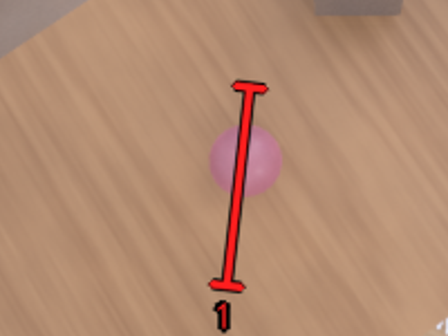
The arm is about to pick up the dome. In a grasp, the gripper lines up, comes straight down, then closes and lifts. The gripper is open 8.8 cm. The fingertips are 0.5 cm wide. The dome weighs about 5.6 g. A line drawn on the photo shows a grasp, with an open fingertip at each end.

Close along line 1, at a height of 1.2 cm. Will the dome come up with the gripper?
No.
